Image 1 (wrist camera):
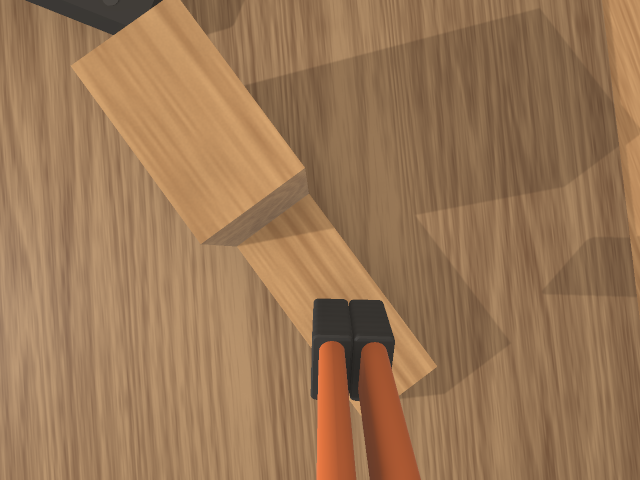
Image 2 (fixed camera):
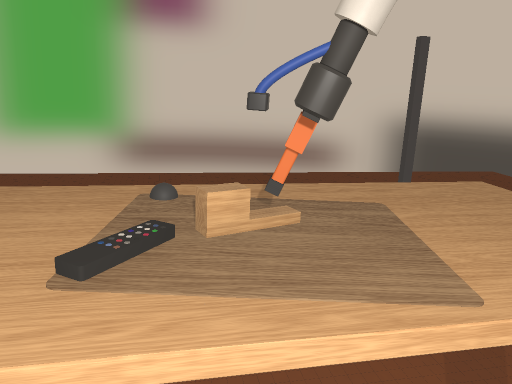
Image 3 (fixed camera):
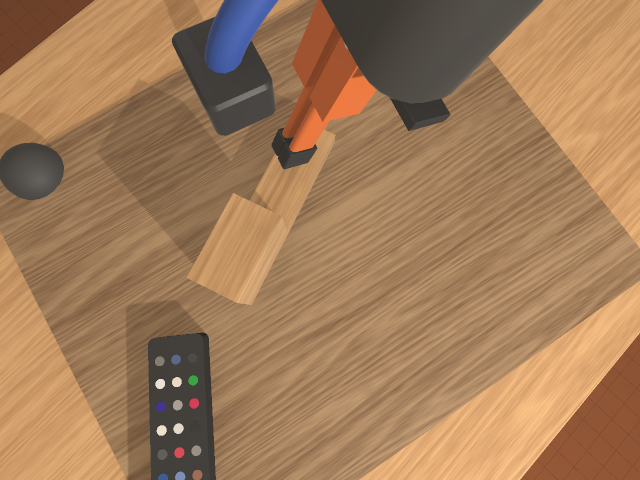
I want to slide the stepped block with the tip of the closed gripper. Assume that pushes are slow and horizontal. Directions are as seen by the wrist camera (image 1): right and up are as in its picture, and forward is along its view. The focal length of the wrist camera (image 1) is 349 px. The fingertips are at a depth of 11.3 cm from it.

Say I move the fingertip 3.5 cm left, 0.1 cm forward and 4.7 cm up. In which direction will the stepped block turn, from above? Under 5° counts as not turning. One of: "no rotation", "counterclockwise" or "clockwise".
no rotation

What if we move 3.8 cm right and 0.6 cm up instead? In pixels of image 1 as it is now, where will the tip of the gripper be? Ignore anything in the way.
(463, 310)

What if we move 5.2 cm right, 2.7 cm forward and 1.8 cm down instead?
(471, 357)

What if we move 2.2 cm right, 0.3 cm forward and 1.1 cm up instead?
(411, 294)

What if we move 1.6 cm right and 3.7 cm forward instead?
(376, 306)
